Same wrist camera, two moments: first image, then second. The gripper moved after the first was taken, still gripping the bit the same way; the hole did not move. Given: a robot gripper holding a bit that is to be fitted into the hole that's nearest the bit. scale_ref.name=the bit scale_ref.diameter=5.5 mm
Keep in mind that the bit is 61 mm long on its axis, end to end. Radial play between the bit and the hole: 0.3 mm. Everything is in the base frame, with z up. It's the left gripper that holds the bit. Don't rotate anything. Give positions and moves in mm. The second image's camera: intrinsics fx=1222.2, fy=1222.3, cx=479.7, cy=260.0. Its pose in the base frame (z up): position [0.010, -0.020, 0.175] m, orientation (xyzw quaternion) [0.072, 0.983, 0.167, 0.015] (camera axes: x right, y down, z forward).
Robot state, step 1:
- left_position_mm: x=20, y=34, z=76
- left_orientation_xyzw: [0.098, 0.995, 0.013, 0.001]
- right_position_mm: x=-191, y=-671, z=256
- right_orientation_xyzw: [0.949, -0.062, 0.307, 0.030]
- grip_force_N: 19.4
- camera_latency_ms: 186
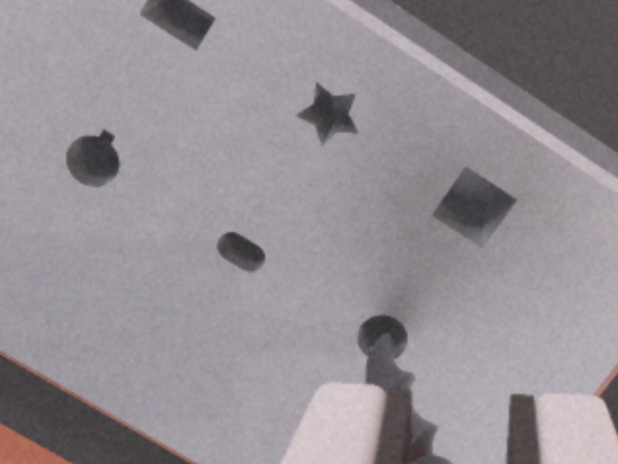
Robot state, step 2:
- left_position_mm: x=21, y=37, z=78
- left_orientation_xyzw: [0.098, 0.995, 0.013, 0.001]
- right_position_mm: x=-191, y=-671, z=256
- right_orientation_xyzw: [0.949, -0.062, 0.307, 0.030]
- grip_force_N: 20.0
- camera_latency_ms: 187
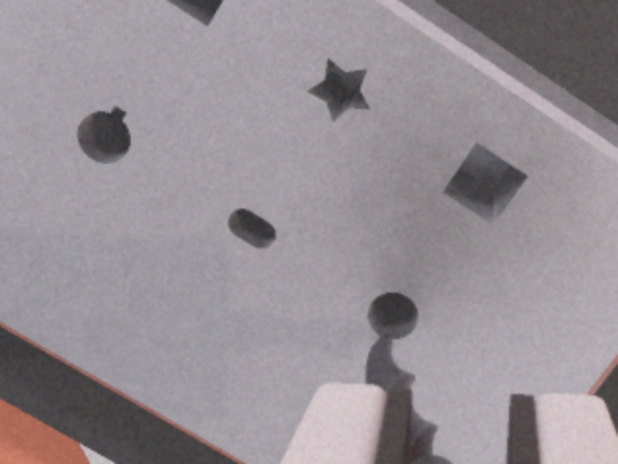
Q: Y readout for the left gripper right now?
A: 37 mm
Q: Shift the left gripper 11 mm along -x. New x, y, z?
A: x=10, y=37, z=78
